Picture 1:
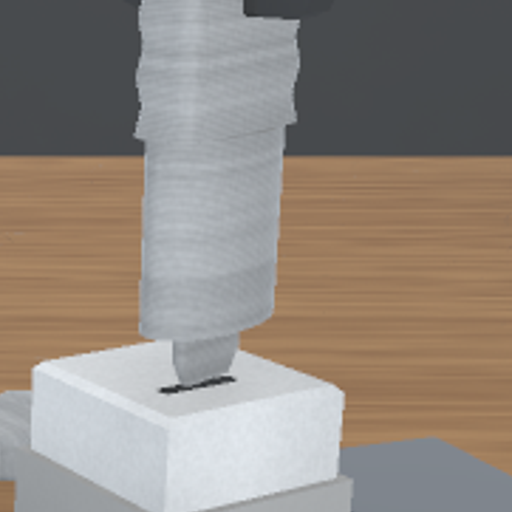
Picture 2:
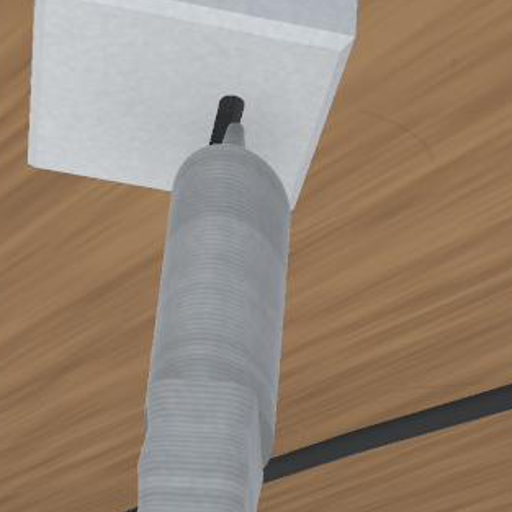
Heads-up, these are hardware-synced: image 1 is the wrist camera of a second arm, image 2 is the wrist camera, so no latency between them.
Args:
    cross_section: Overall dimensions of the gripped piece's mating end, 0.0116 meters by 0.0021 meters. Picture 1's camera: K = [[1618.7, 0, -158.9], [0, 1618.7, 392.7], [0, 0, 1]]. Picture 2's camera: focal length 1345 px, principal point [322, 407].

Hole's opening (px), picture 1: [197, 384]
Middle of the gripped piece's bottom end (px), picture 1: [204, 377]
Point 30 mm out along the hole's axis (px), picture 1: [211, 144]
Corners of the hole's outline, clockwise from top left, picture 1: [153, 389], [227, 375], [240, 380], [166, 394]
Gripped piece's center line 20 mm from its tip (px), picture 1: [212, 219]
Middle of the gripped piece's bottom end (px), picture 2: [237, 150]
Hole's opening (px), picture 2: [224, 134]
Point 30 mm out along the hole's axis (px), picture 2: [193, 407]
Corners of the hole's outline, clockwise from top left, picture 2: [221, 93], [246, 98], [226, 172], [203, 167]
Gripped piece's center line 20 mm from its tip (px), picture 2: [219, 329]
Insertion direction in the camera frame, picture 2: [0.05, -0.89, 0.46]
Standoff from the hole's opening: 1.4 mm
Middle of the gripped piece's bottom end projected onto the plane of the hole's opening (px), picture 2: [239, 138]
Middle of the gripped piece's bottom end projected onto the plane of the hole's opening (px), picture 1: [203, 388]
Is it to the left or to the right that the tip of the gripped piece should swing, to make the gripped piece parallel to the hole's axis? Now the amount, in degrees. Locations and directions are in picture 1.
1° left
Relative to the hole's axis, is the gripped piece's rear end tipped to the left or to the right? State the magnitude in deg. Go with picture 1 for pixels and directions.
1° left
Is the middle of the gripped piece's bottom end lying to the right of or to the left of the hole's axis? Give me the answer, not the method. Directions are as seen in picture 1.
Right
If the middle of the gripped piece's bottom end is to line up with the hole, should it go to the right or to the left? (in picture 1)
Left
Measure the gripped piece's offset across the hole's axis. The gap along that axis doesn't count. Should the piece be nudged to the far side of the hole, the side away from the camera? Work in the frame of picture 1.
Yes
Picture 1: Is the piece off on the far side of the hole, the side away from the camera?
No
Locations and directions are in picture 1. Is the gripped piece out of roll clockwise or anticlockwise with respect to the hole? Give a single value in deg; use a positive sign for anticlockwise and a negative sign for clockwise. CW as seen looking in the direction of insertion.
+12
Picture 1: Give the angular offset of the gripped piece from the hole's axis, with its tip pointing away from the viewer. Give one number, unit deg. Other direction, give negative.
+1
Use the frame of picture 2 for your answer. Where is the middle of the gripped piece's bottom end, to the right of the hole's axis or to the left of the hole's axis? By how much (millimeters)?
1.5 mm right
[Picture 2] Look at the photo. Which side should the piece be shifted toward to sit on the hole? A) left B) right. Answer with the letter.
A
